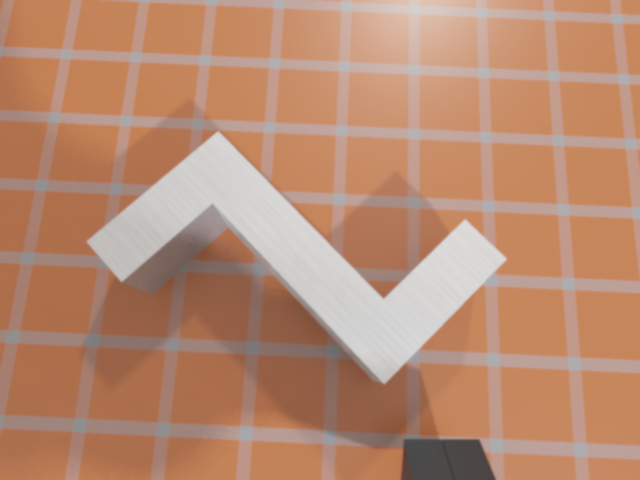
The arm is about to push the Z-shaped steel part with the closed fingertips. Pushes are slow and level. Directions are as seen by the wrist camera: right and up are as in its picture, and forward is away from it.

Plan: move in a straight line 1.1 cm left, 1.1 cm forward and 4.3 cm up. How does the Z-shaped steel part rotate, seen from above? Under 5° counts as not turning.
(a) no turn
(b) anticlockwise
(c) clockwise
b
